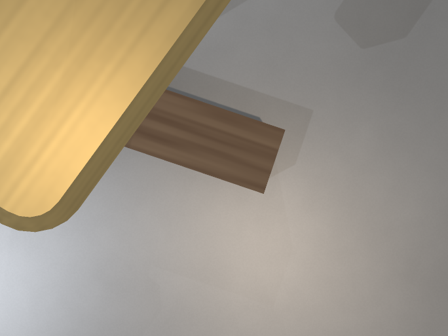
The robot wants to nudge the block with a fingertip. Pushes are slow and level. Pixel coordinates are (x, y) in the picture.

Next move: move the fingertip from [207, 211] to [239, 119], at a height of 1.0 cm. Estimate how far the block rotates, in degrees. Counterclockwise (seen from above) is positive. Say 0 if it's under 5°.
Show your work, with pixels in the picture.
In the picture, it goes mostly up.
The center of mass is at [188, 134].
The push's line passes right of the center of mass.
Pushing up, right of the center of mass, turns it counterclockwise.
Answer: 51
